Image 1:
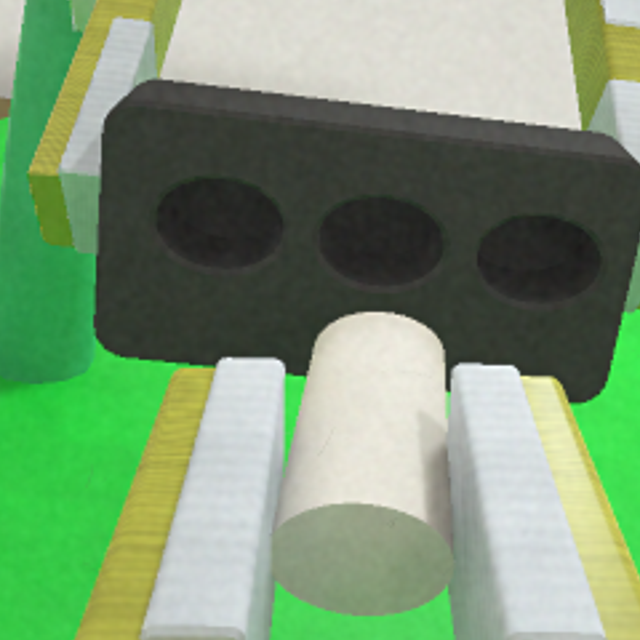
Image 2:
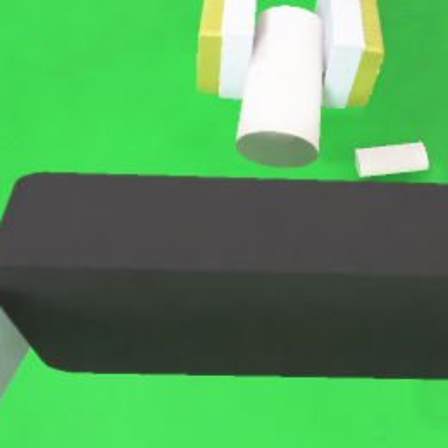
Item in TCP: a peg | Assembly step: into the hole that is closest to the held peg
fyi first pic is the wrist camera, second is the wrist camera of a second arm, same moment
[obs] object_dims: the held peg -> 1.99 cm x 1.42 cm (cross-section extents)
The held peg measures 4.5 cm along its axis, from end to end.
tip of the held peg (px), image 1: (379, 354)
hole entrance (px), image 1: (381, 244)
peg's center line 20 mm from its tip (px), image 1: (372, 428)
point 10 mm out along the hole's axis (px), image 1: (382, 267)
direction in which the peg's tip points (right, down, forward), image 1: [0.05, -0.28, 0.96]
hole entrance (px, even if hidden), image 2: (274, 235)
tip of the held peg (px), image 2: (276, 150)
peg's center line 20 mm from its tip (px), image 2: (283, 88)
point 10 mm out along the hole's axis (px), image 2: (275, 193)
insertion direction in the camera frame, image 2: [0.00, 0.74, -0.67]
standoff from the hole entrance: 27 mm
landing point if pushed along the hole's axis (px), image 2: (274, 253)
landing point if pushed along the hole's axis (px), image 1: (375, 281)
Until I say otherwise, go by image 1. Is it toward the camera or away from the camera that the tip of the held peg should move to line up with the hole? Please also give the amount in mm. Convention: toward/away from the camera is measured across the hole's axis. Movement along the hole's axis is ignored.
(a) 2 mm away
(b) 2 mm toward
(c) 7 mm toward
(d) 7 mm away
c
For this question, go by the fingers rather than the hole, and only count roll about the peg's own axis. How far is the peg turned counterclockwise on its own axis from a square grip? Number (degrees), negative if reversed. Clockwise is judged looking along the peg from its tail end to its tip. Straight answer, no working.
0
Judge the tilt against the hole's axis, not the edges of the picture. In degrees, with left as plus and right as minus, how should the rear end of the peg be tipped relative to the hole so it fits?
-4°
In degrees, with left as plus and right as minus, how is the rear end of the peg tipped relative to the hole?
+4°
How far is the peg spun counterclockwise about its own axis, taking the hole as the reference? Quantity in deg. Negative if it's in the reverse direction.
+5
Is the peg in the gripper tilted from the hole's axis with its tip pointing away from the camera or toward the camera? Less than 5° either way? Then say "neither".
neither
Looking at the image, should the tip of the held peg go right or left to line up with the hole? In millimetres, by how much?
1 mm right
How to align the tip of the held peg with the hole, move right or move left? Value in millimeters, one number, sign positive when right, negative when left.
+1
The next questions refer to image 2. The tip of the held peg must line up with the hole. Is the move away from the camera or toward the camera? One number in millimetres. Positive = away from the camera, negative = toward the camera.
-7
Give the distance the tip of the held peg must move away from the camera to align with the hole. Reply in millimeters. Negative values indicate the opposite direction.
-7
